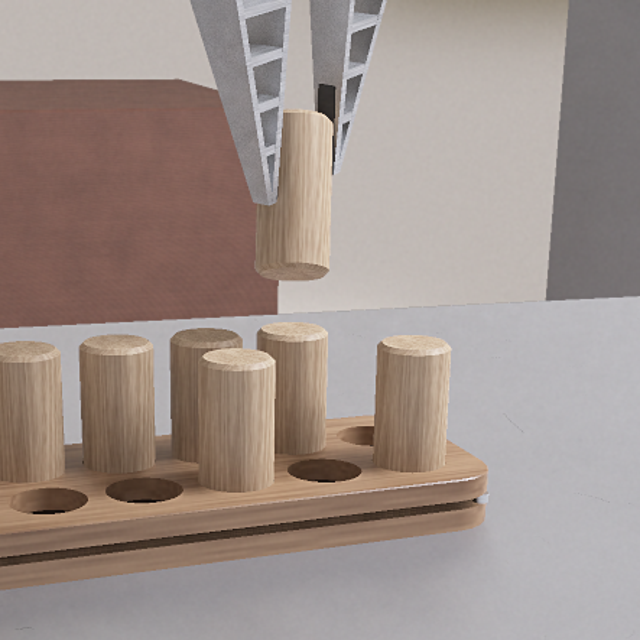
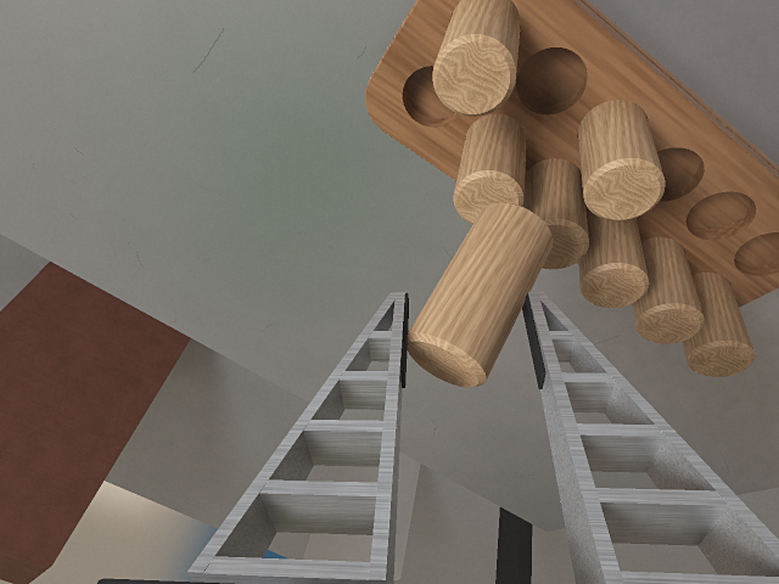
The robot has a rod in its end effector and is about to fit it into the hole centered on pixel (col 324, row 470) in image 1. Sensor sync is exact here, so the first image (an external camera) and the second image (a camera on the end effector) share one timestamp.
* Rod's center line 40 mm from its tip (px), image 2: (457, 335)
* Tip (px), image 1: (292, 274)
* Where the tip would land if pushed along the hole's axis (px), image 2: (522, 130)
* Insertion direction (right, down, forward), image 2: [0.20, -0.71, 0.68]
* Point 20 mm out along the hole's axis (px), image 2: (551, 109)
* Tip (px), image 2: (516, 228)
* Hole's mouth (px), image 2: (551, 82)
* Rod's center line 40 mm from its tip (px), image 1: (295, 149)

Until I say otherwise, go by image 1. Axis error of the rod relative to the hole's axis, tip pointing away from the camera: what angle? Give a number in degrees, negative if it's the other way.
-22

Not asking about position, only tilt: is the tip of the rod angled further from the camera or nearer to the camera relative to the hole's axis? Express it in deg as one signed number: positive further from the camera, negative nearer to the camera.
-22
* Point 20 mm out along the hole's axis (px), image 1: (325, 410)
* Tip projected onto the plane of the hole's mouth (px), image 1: (289, 454)

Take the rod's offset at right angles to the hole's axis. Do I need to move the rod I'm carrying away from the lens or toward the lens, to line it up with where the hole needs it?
I need to move it toward the lens.

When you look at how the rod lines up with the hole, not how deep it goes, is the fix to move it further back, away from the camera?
No
